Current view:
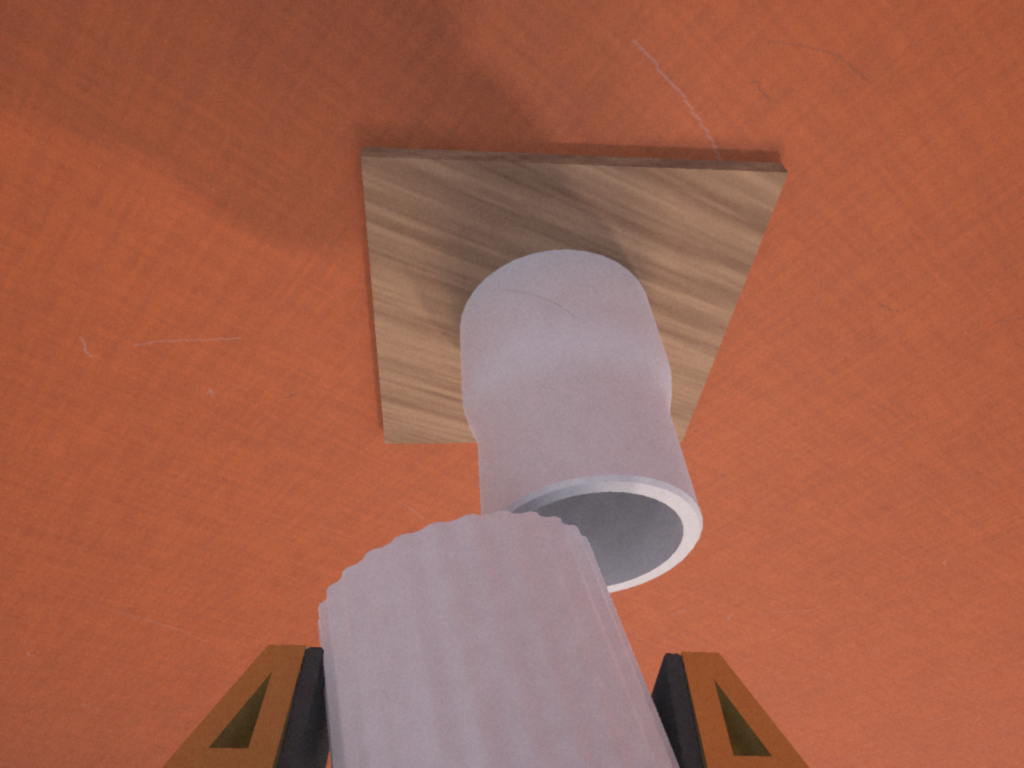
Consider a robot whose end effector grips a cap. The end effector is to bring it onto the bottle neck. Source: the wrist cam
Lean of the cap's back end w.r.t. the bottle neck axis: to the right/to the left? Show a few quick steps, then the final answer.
Leading end at (460, 593)
20 mm back along its center line: (499, 753)
If it were straight, that would be at (464, 759)
The difference has a component of 35.4 px to the right
At about 8.93 px/mm, that's 35.4 / 8.93 = 4.0 mm
Its back end leans asin(4.0 / 20) = 12° that way, so its leading end points to the left
So: right
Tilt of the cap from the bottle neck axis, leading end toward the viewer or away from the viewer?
toward
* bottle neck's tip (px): (593, 545)
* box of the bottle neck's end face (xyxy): [487, 482, 698, 596]
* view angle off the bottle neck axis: 60°
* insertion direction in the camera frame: [-0.07, -0.71, 0.70]
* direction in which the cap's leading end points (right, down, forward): [-0.27, -0.70, 0.66]
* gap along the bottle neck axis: 5.7 mm
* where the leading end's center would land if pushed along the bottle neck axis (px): (459, 554)
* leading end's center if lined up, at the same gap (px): (599, 582)
